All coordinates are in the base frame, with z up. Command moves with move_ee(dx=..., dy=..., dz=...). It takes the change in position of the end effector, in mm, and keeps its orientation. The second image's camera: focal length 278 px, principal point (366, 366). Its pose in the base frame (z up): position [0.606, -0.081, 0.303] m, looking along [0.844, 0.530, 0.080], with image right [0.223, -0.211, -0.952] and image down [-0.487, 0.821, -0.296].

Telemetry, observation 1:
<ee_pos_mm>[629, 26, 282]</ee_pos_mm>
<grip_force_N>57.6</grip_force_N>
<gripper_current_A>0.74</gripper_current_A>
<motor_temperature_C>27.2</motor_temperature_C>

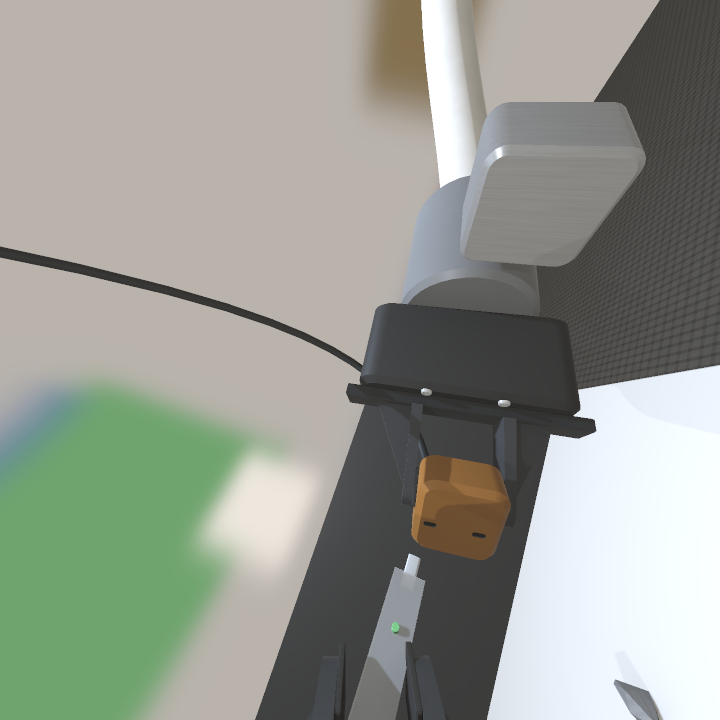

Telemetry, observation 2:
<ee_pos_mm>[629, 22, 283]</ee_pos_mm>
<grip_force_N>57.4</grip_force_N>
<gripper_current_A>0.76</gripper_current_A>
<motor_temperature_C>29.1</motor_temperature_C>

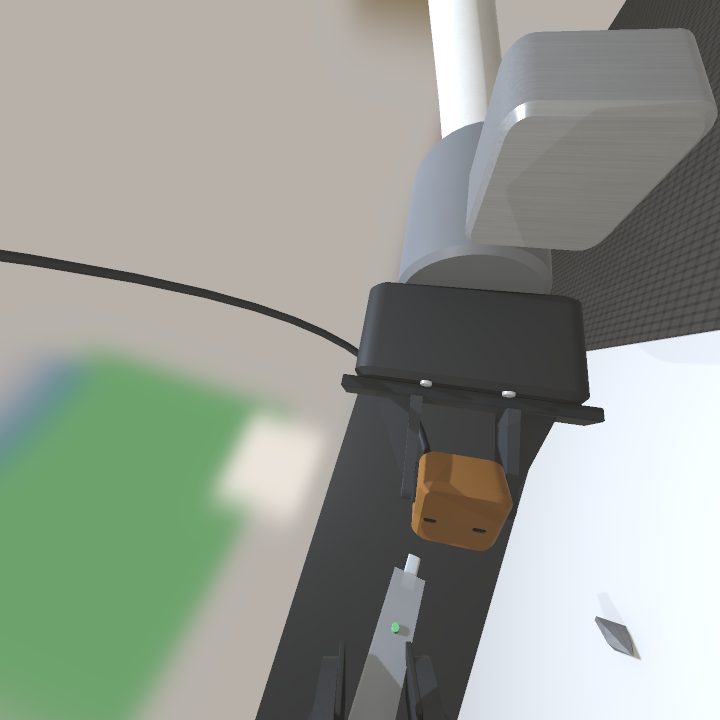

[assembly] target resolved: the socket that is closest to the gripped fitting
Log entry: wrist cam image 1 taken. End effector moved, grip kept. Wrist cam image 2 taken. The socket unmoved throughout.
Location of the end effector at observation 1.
[629, 26, 282]
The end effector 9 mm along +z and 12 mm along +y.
move_ee(dx=0, dy=12, dz=9)
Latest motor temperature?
29.1 C
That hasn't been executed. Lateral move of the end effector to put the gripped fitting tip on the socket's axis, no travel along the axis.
move_ee(dx=0, dy=-1, dz=-5)
